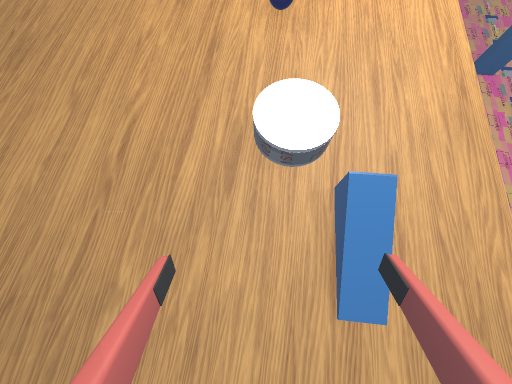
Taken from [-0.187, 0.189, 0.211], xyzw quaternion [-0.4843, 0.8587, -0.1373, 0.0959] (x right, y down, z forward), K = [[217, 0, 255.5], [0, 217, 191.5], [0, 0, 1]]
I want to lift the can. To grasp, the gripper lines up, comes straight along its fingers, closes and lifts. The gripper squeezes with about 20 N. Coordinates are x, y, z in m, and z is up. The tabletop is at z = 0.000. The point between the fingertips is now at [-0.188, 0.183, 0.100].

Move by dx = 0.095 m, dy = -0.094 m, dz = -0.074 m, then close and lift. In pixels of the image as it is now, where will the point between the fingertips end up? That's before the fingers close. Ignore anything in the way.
[300, 126]

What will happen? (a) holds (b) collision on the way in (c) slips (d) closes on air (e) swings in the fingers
a

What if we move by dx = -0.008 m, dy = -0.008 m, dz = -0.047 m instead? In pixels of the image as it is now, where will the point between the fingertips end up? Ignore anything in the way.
[287, 267]

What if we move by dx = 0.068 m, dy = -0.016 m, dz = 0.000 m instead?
[235, 143]

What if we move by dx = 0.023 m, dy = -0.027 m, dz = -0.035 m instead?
[288, 210]

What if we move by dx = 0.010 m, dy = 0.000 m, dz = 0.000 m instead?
[264, 243]
